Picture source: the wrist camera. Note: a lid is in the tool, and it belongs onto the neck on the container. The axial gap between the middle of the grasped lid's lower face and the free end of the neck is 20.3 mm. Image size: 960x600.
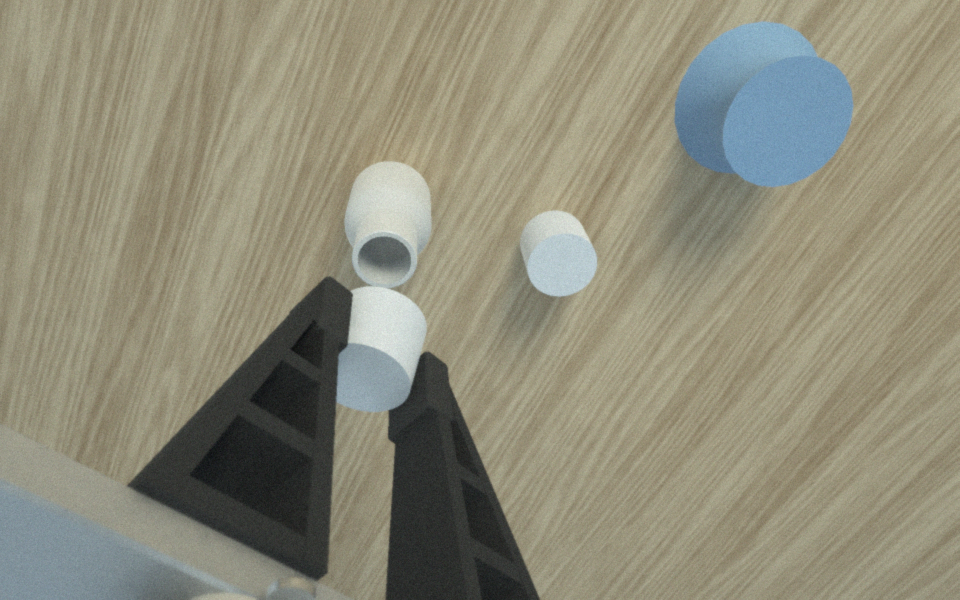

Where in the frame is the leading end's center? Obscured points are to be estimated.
(381,321)
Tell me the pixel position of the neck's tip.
(384,260)
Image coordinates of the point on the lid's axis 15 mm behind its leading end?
(363,371)
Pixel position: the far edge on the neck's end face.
(381,288)
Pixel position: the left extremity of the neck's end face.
(351,257)
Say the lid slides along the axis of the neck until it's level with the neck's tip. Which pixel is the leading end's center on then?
(385,277)
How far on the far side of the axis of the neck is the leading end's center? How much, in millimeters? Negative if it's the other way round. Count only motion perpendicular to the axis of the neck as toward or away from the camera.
+4.5
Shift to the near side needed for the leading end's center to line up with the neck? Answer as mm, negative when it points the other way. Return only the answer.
+4.5
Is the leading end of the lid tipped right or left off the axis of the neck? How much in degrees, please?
Right, 10.0°
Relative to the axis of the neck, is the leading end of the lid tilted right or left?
Right
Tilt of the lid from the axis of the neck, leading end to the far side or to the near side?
Near side
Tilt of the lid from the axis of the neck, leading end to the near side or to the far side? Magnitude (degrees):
Near side, 13.2°
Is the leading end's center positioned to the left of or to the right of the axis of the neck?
Right
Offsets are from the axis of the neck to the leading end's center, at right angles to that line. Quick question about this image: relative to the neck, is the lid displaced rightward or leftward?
It's displaced rightward.
